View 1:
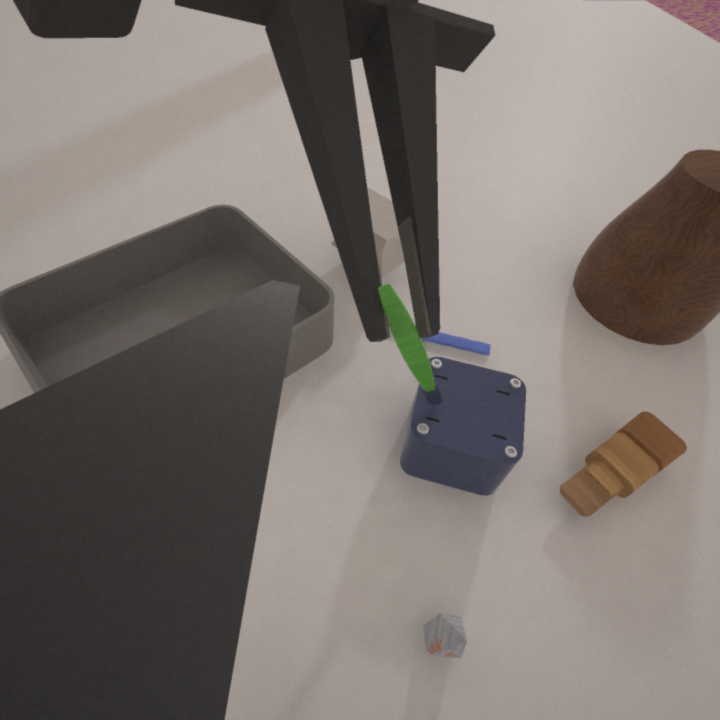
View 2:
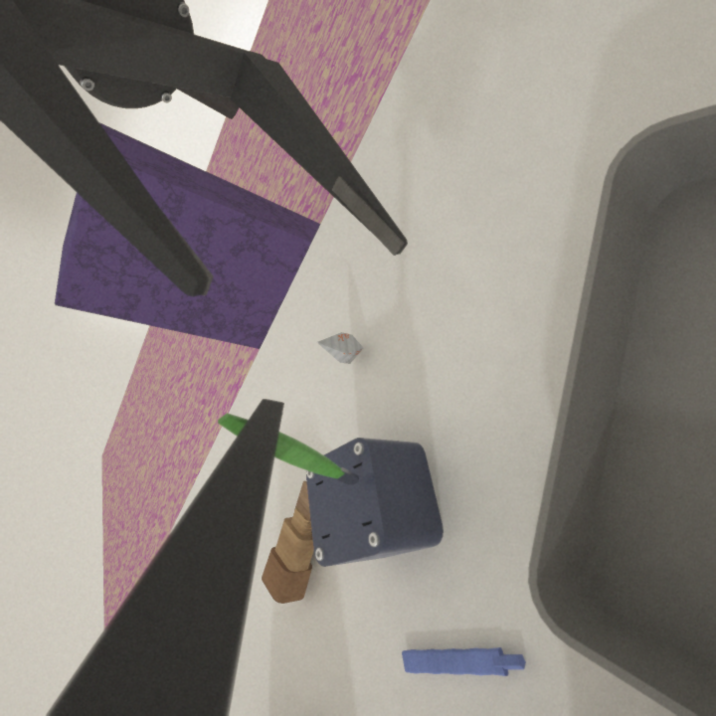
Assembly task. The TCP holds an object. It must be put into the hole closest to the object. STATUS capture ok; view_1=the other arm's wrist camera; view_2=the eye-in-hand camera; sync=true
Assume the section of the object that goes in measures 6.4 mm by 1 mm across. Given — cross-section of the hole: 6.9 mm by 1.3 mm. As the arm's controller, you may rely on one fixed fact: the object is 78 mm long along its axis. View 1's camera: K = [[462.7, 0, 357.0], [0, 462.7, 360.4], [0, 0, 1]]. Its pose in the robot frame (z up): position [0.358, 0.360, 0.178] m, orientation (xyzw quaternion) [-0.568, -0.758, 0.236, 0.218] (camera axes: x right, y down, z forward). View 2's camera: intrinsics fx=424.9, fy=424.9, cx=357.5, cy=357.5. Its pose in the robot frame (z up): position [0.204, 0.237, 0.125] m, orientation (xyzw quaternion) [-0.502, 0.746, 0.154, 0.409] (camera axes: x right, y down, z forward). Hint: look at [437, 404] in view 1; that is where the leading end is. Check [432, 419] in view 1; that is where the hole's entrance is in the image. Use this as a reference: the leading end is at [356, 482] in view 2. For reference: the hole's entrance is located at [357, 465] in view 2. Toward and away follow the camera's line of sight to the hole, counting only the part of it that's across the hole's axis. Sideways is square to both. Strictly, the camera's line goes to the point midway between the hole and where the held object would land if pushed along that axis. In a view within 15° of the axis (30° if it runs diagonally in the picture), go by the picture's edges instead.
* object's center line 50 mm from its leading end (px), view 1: [407, 339]
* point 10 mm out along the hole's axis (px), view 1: [437, 407]
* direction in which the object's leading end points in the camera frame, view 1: [0.34, 0.54, 0.76]
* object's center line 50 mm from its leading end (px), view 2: [284, 447]
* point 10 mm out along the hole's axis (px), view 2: [339, 465]
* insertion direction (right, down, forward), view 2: [0.77, 0.18, 0.62]
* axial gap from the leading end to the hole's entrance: 1.7 mm
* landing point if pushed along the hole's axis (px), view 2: [359, 482]
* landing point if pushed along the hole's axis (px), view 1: [436, 406]
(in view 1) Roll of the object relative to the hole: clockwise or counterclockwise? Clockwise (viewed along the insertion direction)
counterclockwise
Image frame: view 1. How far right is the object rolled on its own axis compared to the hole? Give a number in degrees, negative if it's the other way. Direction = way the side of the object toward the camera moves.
20
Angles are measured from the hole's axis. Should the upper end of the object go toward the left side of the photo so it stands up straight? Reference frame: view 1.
No
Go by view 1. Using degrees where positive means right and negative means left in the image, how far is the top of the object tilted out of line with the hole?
-21°
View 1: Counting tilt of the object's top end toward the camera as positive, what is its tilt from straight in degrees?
11°
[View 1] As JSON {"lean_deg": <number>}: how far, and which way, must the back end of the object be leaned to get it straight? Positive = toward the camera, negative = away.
{"lean_deg": -11}
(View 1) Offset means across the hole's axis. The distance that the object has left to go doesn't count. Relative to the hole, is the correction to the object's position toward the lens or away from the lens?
Toward the lens
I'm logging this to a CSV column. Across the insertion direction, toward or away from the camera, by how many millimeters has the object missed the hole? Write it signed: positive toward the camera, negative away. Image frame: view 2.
1.5
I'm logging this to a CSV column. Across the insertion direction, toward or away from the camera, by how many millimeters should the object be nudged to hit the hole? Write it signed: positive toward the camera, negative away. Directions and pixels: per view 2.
-1.5
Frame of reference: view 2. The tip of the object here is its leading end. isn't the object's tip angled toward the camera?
no
